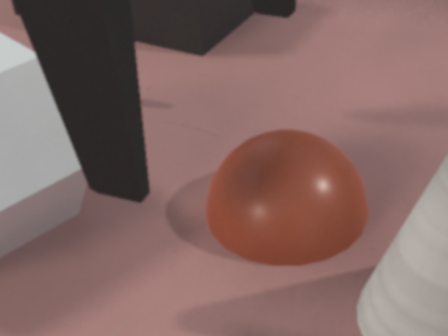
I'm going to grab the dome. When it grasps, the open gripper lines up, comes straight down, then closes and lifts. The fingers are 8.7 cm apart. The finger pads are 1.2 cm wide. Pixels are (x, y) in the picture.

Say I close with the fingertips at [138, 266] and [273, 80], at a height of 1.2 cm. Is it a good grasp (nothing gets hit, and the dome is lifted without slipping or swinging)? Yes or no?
No
